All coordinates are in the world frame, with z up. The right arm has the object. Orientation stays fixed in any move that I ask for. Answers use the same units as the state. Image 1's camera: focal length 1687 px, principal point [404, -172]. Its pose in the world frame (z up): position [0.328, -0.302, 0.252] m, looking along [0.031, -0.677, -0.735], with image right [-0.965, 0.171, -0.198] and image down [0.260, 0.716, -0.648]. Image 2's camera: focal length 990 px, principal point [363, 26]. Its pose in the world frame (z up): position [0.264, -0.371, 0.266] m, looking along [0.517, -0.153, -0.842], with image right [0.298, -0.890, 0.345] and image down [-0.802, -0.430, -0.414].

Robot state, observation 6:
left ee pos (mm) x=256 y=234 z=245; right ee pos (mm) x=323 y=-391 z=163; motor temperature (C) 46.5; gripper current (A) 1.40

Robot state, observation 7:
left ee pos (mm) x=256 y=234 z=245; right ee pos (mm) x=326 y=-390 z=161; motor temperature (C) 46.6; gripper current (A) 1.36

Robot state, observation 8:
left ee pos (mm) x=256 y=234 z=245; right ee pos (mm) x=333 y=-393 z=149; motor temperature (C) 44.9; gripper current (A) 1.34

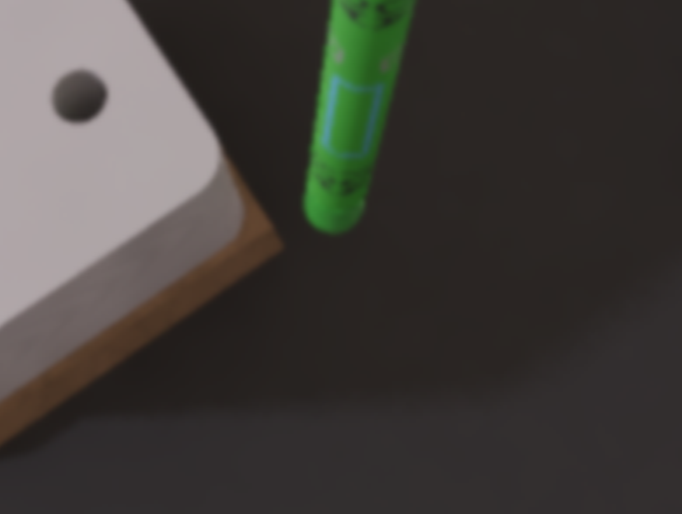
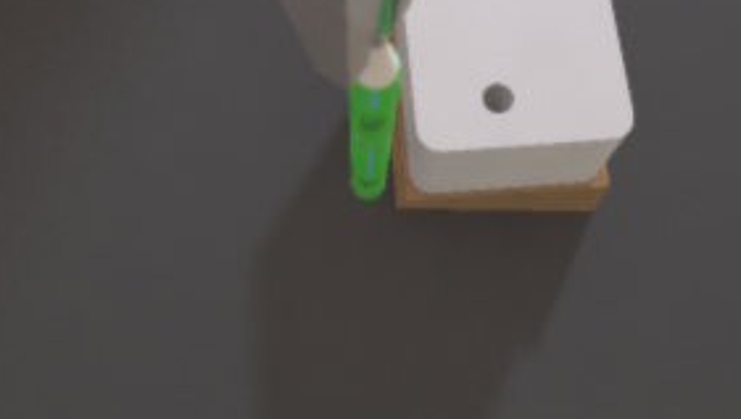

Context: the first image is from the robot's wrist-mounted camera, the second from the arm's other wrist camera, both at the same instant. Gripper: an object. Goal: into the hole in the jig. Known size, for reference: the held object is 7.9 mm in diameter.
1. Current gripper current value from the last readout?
1.34 A
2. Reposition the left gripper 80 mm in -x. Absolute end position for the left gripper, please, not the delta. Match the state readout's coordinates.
x=176 y=234 z=245
